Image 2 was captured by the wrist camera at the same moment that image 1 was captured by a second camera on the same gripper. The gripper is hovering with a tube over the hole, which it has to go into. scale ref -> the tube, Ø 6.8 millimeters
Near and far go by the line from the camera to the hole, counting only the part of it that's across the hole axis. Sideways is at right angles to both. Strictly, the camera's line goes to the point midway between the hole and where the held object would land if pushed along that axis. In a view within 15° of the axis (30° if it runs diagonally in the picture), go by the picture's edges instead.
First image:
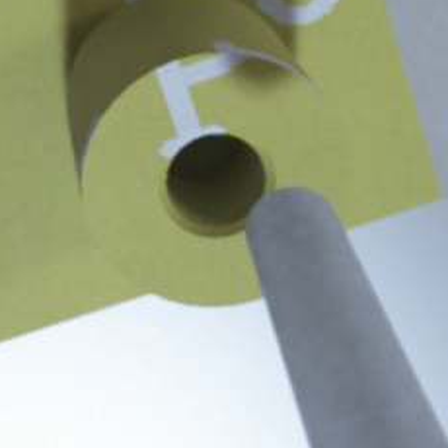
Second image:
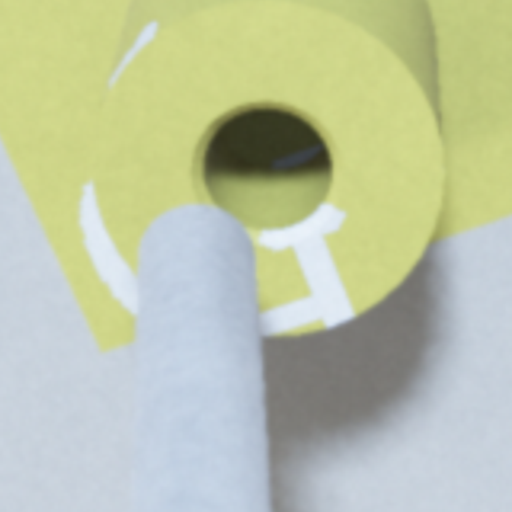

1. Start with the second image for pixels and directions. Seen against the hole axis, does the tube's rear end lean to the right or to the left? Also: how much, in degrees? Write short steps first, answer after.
Tip at (197, 258)
20 mm back along its center line: (199, 430)
If it were straight, that would be at (170, 419)
The difference has a component of 30.1 px to the right
At about 19.75 px/mm, that's 30.1 / 19.75 = 1.5 mm
Its rear end leans asin(1.5 / 20) = 4° that way, so its tip points to the left
Answer: 4 deg right
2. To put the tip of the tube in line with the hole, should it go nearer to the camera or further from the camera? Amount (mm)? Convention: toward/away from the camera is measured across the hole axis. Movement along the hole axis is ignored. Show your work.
The second image: tip at (197, 258), hole at (267, 174)
The first image: tip at (292, 230), hole at (217, 183)
Let g be the gap along the axis, d the offset away from the second image's camera, and s the offset to the right in the second image
s ≈ -3.5 mm
In the second image it looks 5.2 mm out along the axis: 0.37 g + 0.93 d + 0.03 s = 5.2
In the first image it looks 5.2 mm out along the axis: 0.39 g - 0.76 d - 0.52 s = 5.2
Solving: g = 11.1 mm, d = 1.3 mm
Answer: 1.3 mm nearer
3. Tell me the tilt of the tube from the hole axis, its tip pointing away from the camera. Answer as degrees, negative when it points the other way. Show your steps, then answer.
If it were straight, the tube would be seen about 24° from end-on
It's seen about 26° from end-on
Its rear end leans 26 - 24 = 2° further from the camera, so its tip points nearer to the camera
Answer: -2
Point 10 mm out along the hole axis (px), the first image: (239, 232)
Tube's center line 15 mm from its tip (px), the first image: (326, 316)
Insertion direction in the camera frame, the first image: [0.00, -0.26, 0.97]
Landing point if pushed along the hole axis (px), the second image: (209, 184)
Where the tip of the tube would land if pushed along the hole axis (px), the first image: (262, 175)
